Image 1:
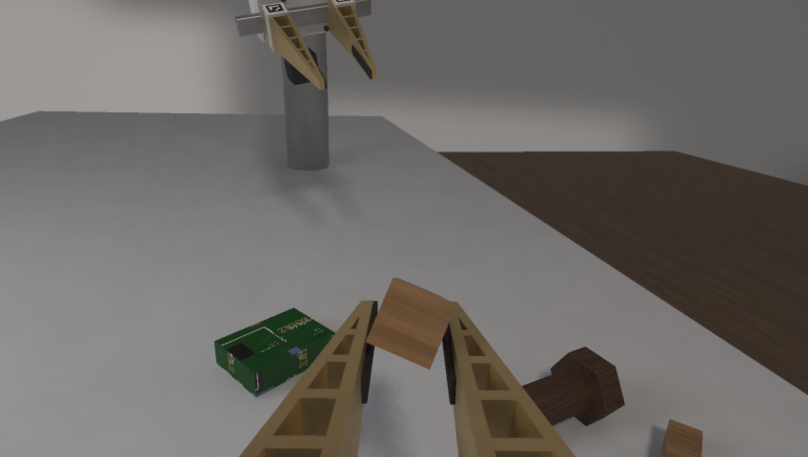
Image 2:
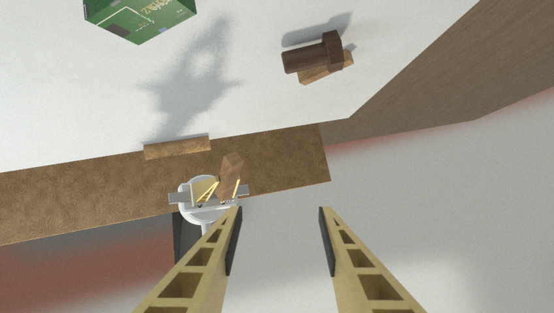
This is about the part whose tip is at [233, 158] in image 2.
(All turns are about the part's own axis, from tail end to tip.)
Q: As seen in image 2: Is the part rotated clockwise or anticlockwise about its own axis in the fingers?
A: Anticlockwise
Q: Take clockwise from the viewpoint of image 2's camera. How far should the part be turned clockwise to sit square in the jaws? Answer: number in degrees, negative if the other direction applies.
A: 22.5
